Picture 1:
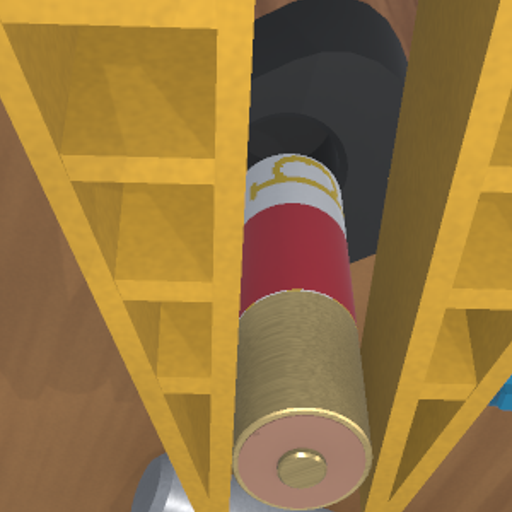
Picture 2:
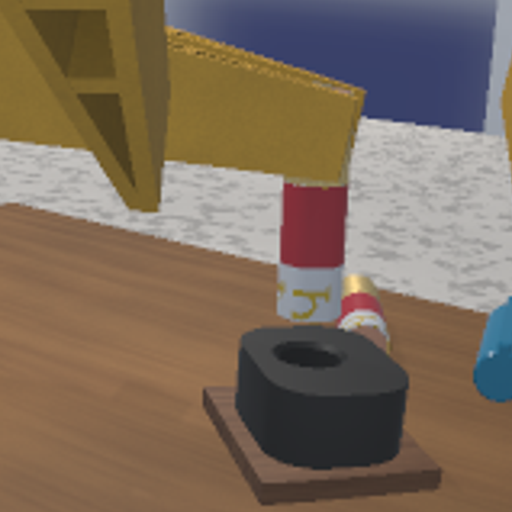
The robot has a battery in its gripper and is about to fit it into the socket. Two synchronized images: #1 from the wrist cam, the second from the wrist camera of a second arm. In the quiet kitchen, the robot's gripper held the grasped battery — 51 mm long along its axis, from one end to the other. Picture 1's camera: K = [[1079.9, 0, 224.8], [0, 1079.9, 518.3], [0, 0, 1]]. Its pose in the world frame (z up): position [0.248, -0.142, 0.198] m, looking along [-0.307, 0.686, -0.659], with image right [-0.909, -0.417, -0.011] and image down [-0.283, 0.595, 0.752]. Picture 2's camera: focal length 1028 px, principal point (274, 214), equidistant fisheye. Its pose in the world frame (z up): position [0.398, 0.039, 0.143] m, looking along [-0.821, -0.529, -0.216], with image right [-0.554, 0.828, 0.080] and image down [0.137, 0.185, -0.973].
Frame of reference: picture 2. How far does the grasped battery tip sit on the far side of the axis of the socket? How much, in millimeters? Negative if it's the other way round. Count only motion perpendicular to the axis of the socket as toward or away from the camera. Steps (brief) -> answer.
Picture 2: tip at (308, 314), socket at (309, 354)
Picture 1: tip at (287, 202), socket at (285, 171)
Let g be the gap along the axis, d the offset away from picture 2's camera, and s the offset to the right in picture 2
s ≈ -1.1 mm
In picture 2 it looks 8.9 mm out along the axis: 0.94 g + 0.34 d = 8.9
In picture 1 it looks 0.1 mm across the axis (right is positive): 1.0 d + 0.01 s = 0.1
Solving: g = 9.4 mm, d = 0.1 mm
Answer: +0.1
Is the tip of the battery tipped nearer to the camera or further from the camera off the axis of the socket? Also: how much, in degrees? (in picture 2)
0 deg
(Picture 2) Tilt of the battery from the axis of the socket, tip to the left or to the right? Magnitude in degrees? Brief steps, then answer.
Tip at (308, 314)
50 mm back along its center line: (320, 89)
If it were straight, that would be at (329, 90)
The difference has a component of 8.4 px to the left
At about 4.69 px/mm, that's 8.4 / 4.69 = 1.8 mm
Its rear end leans asin(1.8 / 50) = 2° that way, so its tip points to the right
Answer: right, 2 deg
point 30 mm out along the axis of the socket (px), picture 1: (291, 305)
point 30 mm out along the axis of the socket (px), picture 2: (321, 225)
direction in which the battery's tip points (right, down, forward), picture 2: [-0.04, 0.98, 0.21]
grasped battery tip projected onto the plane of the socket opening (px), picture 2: (305, 353)
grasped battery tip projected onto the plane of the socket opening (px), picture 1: (285, 164)
